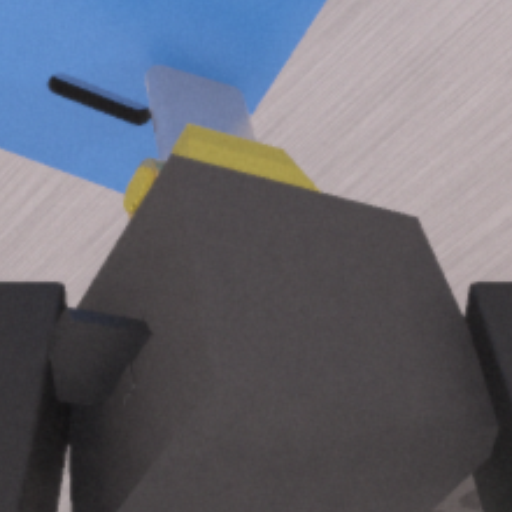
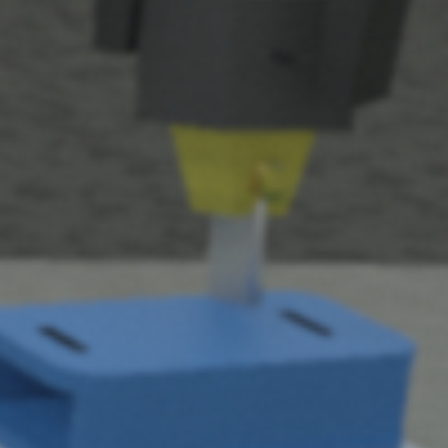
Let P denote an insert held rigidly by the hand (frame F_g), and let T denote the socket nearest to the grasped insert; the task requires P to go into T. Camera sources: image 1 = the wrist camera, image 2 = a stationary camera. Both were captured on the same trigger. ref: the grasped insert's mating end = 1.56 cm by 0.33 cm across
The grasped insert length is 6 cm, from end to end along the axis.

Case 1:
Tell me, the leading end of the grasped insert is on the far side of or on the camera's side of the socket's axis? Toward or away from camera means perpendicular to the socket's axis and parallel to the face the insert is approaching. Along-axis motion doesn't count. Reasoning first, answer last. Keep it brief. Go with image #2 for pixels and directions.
Image #2: leading end at (234, 301), socket at (305, 322)
Image #1: leading end at (194, 84), socket at (100, 99)
Let g be the gap along the axis, d the offset away from image #2's camera, and s the offset to the right in image #2
s ≈ -13.9 mm
In image #2 it looks 2.4 mm out along the axis: 0.96 g + 0.26 d = 2.4
In image #1 it looks 13.1 mm across the axis (right is positive): 0.59 d - 0.81 s = 13.1
Solving: g = 1.7 mm, d = 3.1 mm
=> far side
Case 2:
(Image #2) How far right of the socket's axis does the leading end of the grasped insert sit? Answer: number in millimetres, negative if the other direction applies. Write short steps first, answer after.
Leading end at (234, 301), socket at (305, 322)
Gap along the axis ≈ 1.7 mm
Pushed straight in, it lands at (233, 310)
Its miss has a component of 73.6 px left
Scale that way ≈ 5.29 px/mm
Offset = 73.6 / 5.29 = 13.9 mm
=> -13.9
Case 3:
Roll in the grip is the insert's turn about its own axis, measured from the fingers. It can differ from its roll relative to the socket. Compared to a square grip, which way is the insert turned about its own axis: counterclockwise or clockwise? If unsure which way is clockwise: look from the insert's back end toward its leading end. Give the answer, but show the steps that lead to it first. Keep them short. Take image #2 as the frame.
Across its leading end, its midline runs from (227, 301) to (240, 301)
Square in the fingers, that would run from (230, 302) to (237, 300)
So it's rolled about 27° clockwise
=> clockwise
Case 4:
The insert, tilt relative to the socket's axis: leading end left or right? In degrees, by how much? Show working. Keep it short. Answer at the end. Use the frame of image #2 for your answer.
Leading end at (234, 301)
50 mm back along its center line: (246, 41)
If it were straight, that would be at (264, 47)
The difference has a component of 18.9 px left
At about 5.34 px/mm, that's 18.9 / 5.34 = 3.5 mm
Its back end leans asin(3.5 / 50) = 4° that way, so its leading end points right
=> right, 4°
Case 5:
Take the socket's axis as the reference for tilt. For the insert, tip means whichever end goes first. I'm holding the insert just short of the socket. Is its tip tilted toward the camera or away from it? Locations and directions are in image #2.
Toward the camera.
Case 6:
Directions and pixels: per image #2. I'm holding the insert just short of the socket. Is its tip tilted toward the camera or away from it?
Toward the camera.
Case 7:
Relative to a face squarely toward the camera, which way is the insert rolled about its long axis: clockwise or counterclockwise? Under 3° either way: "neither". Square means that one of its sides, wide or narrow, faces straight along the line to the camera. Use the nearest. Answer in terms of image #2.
counterclockwise
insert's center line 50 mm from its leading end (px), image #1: (270, 403)
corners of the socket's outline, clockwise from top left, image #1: (54, 69), (155, 109), (143, 128), (44, 89)
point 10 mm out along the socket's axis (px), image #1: (95, 141)
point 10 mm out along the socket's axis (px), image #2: (311, 272)
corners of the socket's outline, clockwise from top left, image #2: (273, 311), (290, 310), (338, 334), (321, 335)
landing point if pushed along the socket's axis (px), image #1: (194, 77)
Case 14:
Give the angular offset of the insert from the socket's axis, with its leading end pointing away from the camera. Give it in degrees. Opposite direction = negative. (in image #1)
-5
